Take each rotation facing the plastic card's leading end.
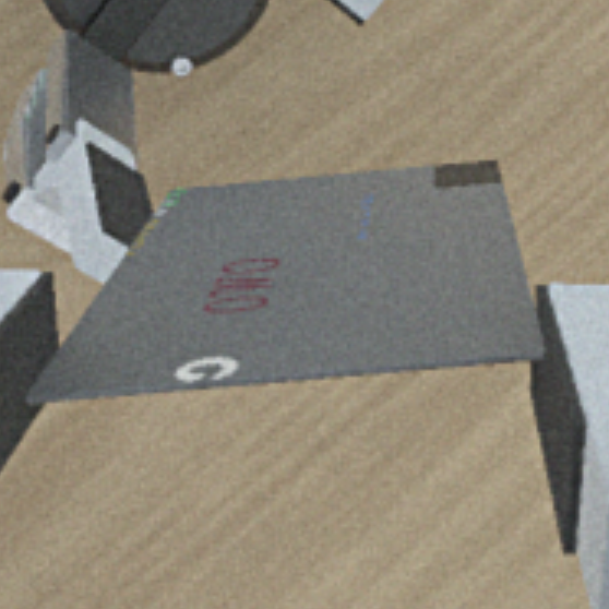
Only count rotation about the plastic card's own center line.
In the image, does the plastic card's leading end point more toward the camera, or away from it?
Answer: away

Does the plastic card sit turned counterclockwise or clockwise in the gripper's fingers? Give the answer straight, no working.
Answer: clockwise

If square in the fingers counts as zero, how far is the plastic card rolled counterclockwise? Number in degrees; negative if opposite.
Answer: -7
